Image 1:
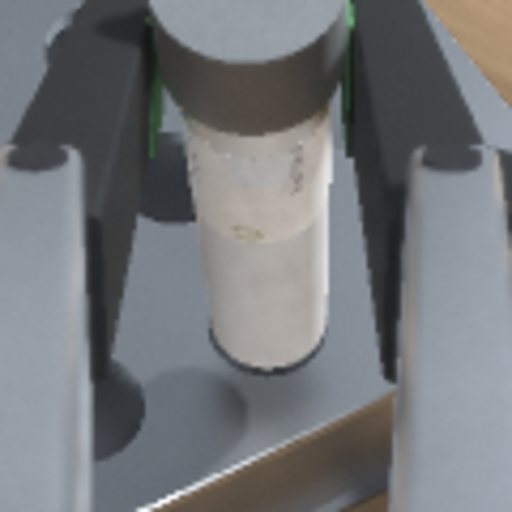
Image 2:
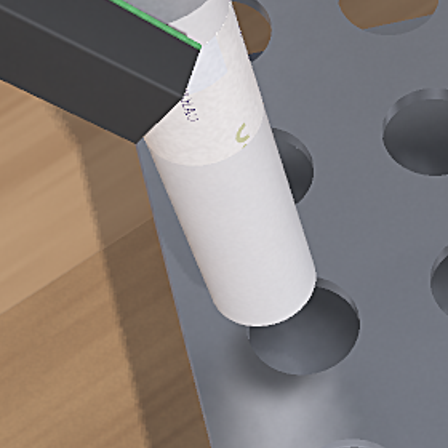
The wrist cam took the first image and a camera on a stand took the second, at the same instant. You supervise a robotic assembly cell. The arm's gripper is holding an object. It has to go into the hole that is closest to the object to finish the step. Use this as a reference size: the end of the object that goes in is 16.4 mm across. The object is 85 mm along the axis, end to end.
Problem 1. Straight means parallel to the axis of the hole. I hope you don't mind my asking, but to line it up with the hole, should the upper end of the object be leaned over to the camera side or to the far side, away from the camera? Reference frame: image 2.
Camera side
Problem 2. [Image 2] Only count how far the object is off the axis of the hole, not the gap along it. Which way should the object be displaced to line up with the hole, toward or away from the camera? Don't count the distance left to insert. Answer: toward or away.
toward
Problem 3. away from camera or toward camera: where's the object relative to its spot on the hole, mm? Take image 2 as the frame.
away from camera, 2.0 mm
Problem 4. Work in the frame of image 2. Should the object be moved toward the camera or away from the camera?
toward the camera
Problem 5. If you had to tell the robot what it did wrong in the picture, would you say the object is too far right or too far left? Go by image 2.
I'd say it's too far left.
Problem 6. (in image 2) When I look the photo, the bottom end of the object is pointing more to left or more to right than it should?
right
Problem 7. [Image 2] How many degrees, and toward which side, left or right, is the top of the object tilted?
5.2 degrees, left
